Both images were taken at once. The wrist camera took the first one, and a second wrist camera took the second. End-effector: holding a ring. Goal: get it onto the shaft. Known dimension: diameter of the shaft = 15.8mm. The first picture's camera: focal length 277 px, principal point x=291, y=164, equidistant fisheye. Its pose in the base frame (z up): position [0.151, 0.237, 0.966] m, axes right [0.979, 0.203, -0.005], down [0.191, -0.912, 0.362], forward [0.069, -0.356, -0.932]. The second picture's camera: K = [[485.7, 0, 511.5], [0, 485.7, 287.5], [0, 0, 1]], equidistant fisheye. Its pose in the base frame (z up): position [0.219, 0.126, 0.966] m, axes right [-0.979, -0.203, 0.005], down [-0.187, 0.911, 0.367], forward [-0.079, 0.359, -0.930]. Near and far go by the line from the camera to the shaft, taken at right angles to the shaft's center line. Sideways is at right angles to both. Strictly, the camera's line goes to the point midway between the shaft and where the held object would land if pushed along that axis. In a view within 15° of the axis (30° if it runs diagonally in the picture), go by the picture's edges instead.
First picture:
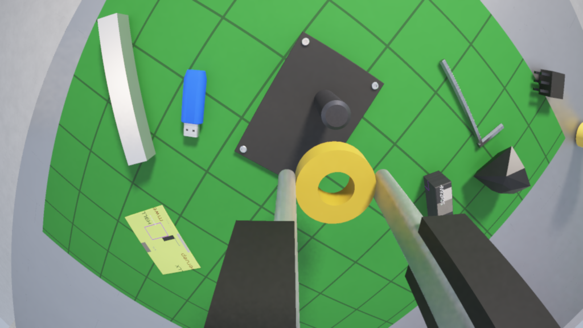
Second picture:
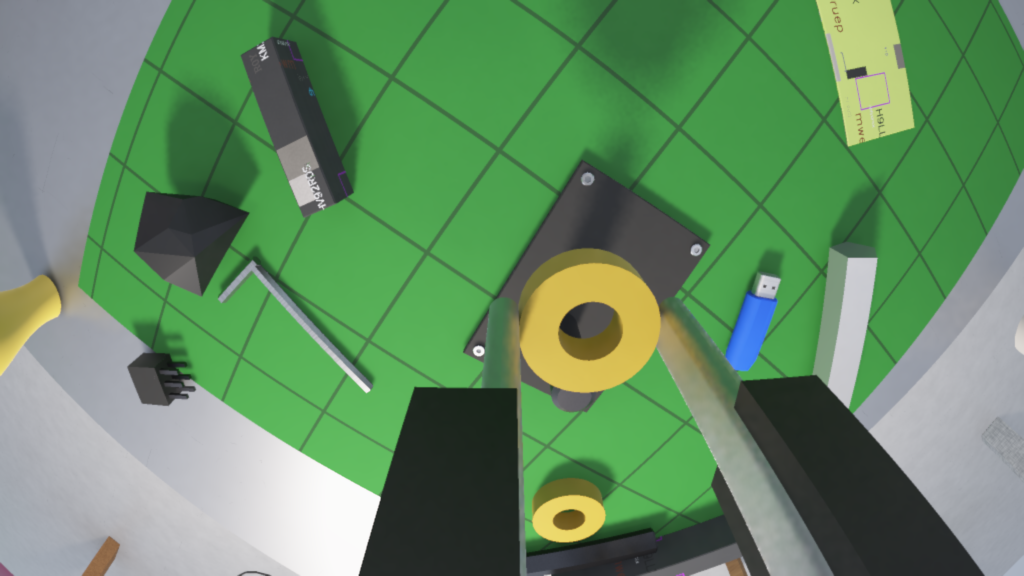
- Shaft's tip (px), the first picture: x=336, y=115
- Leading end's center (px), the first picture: x=332, y=177
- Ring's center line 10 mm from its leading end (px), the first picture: x=335, y=185
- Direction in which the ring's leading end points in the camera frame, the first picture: [0.00, -0.36, 0.93]
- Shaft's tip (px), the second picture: x=574, y=397
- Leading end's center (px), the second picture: x=584, y=311
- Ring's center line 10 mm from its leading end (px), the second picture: x=588, y=325
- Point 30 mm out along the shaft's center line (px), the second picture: x=585, y=454
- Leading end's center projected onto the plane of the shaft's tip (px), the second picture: x=583, y=308
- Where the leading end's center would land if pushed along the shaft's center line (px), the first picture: x=332, y=175
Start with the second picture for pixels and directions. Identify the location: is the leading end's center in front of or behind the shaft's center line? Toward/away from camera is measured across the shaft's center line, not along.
In front
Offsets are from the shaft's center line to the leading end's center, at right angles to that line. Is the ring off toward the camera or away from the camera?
toward the camera
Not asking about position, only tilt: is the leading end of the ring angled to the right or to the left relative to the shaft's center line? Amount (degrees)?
0°
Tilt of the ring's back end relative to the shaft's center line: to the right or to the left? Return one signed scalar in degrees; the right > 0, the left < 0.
0
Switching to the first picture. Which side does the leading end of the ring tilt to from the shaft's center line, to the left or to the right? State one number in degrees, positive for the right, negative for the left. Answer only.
0
